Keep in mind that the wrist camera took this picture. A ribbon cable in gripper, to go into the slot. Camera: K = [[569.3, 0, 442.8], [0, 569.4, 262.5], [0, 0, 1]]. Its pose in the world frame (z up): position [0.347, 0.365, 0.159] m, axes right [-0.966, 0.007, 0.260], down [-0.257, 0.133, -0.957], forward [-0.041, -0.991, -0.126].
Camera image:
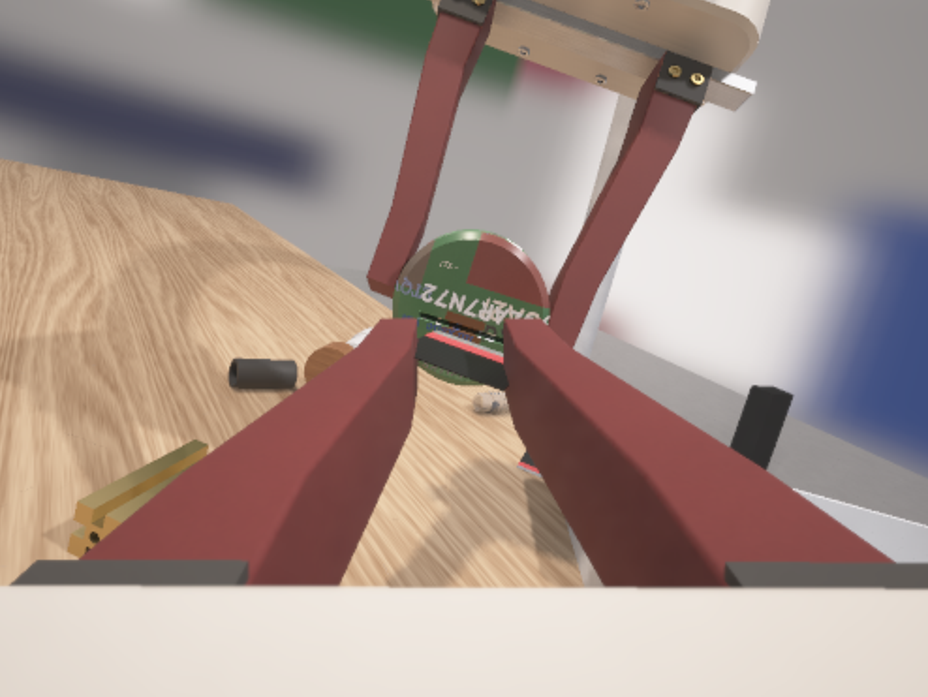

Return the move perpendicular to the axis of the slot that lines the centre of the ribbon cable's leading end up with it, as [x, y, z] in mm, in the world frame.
[5.4, -0.4, 0.5]
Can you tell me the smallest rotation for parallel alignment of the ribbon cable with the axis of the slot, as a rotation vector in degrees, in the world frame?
[-1, 0, 15]
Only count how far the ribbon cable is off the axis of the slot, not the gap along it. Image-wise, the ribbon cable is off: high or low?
Low
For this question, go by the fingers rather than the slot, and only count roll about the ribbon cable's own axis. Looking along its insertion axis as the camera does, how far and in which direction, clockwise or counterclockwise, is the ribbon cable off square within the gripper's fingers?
It's 16° clockwise off square in the fingers.
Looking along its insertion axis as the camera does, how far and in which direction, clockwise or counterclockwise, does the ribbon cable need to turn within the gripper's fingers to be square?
It needs to turn 16° counterclockwise in the fingers.
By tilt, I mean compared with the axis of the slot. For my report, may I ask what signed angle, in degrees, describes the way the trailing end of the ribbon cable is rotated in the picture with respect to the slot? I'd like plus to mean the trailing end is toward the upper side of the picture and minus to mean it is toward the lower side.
+5°
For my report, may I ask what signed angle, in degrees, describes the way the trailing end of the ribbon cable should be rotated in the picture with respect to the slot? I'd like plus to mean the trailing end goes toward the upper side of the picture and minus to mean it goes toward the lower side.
-5°
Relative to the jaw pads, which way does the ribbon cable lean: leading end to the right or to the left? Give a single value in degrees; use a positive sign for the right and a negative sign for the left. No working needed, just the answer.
18
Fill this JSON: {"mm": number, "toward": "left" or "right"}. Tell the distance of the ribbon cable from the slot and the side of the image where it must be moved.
{"mm": 5.1, "toward": "left"}
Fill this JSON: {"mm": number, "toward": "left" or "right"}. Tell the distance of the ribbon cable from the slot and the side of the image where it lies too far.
{"mm": 5.1, "toward": "right"}
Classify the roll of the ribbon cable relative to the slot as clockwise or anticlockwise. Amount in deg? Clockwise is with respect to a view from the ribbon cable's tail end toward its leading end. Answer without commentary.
Anticlockwise, 2°
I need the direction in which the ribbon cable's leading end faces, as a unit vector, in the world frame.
[-0.34, -0.94, -0.01]
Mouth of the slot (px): (464,329)
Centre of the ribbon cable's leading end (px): (481,346)
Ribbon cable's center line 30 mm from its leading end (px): (448,368)
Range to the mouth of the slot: 17.3 cm
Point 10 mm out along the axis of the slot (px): (463,337)
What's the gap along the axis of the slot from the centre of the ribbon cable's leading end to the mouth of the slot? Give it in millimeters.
Hard to tell from nearly end-on: probably 6 to 24 mm. A side view would settle it.
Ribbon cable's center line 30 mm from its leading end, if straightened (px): (481,381)
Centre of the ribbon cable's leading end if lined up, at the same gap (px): (463,339)
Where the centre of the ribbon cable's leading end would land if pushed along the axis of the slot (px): (481,335)
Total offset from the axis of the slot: 5.5 mm
